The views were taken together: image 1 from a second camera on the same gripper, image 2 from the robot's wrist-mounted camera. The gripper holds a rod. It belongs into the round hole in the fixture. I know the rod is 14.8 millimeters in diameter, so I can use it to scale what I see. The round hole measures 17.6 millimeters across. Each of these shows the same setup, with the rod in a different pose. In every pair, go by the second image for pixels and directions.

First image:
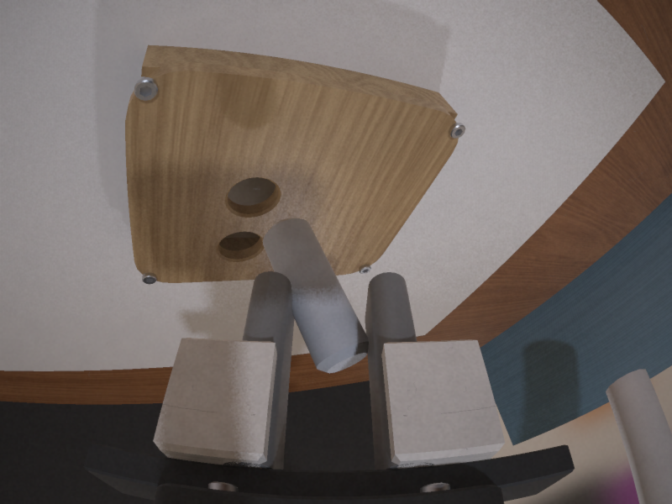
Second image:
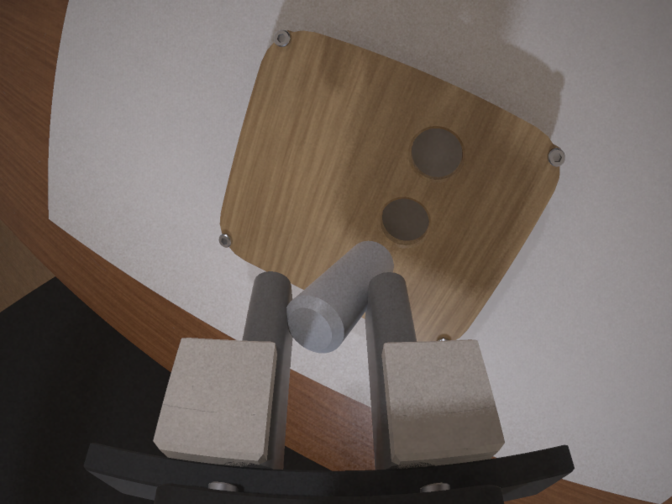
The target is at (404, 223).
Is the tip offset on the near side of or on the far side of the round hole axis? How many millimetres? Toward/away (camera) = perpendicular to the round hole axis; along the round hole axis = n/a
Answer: Far side, 7.7 mm
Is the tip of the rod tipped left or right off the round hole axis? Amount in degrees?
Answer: Right, 9°
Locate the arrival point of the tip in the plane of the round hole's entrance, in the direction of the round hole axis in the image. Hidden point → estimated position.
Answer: (383, 236)
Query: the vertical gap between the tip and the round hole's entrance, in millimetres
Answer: 21.2 mm

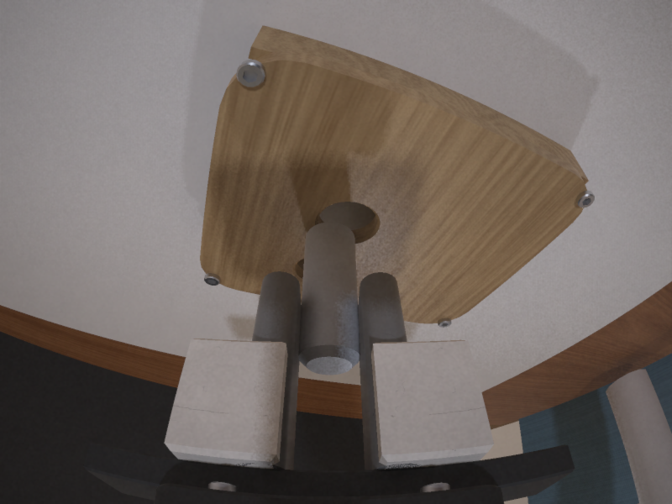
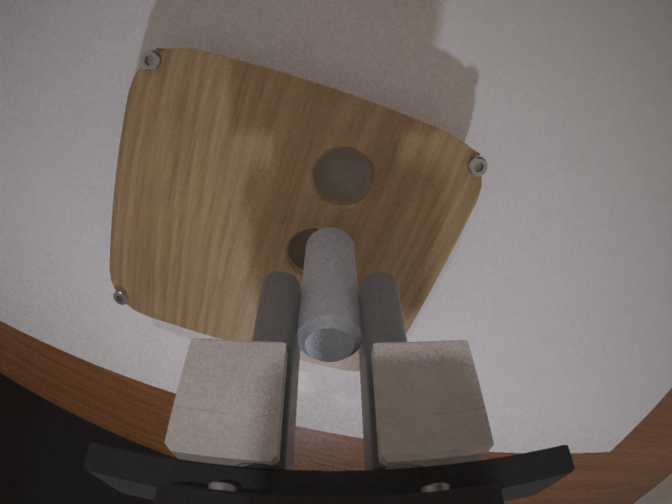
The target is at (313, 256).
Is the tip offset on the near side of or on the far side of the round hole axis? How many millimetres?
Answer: Near side, 4.4 mm
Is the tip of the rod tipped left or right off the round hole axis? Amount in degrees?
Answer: Right, 1°
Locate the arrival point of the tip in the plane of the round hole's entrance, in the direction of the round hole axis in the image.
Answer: (330, 244)
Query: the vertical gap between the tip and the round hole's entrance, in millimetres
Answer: 0.6 mm

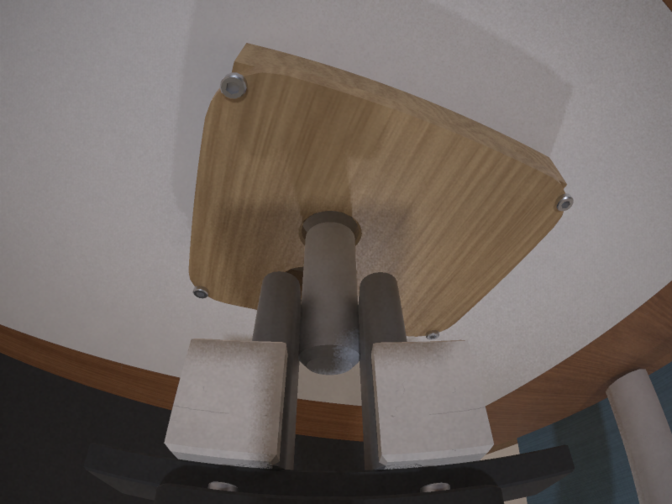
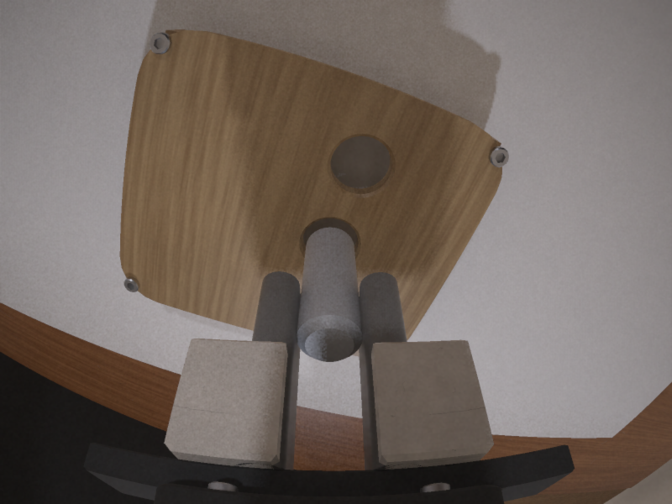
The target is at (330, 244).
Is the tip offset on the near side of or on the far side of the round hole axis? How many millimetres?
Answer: 0.0 mm
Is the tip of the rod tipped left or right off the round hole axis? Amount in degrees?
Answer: 0°
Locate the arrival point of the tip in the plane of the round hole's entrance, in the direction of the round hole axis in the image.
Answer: (330, 244)
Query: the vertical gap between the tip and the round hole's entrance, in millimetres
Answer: 0.3 mm

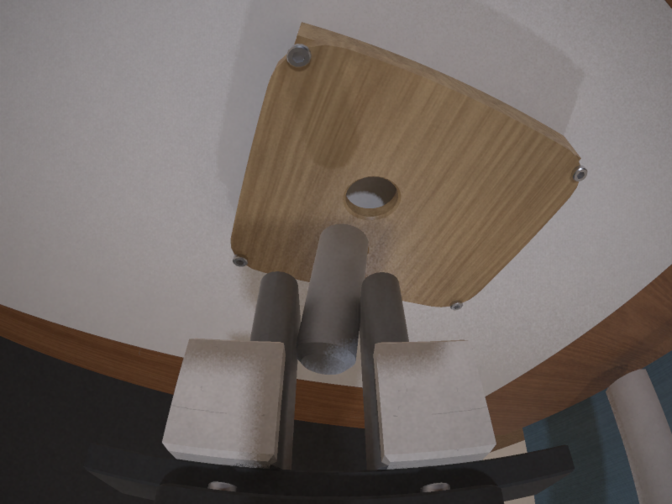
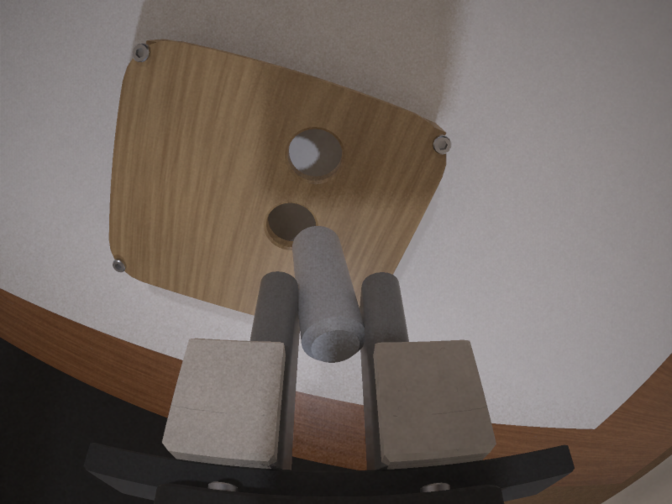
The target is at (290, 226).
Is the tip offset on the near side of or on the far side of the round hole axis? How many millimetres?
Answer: Near side, 3.7 mm
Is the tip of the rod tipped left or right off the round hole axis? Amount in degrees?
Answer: Left, 8°
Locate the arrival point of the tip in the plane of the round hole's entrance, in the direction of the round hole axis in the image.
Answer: (317, 220)
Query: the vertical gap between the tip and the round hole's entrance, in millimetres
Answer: 15.3 mm

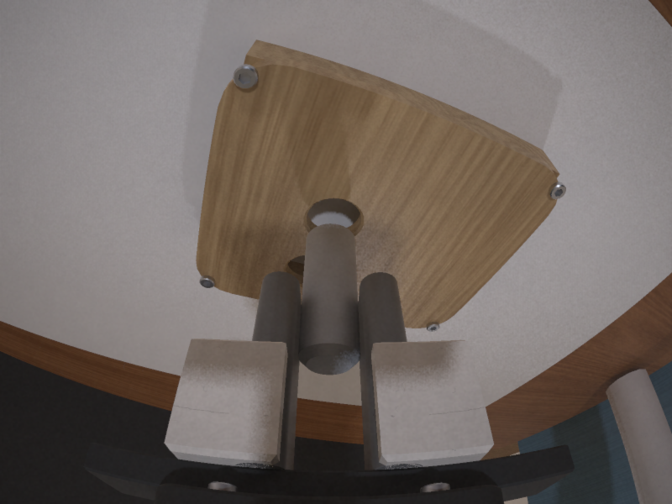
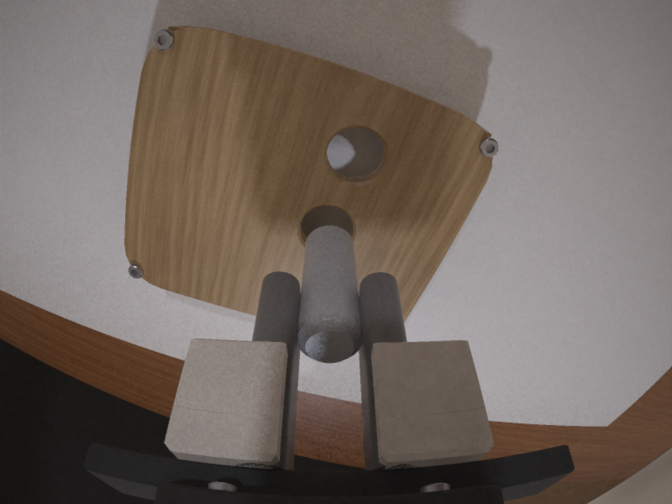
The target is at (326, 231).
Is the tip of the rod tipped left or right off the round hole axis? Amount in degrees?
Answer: 0°
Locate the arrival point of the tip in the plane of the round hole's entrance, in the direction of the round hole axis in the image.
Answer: (329, 231)
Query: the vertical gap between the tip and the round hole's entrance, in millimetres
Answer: 7.0 mm
